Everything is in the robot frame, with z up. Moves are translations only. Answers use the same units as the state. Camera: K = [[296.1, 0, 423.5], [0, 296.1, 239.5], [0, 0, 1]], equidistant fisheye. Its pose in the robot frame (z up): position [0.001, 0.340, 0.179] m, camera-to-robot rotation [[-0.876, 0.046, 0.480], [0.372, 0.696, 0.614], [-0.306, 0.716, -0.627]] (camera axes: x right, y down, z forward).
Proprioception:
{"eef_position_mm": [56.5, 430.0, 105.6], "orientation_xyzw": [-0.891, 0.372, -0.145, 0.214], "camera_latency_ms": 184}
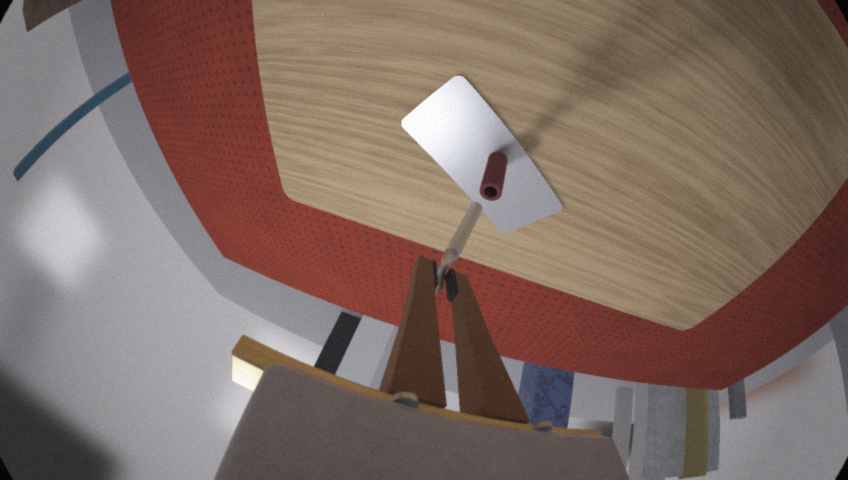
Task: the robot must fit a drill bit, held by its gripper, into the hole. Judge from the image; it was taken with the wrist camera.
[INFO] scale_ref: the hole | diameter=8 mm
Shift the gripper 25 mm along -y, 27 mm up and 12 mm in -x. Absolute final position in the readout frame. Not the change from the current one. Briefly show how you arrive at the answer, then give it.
Now at [56.5, 430.0, 105.6]
Move by [-12.0, -25.0, 27.0]
x: 56.5 - 12.0 = 44.5
y: 430.0 - 25.0 = 405.0
z: 105.6 + 27.0 = 132.6
Final answer: [44.5, 405.0, 132.6]
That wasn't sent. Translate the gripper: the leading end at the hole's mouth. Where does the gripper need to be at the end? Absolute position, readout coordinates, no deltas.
[52.4, 433.9, 88.2]
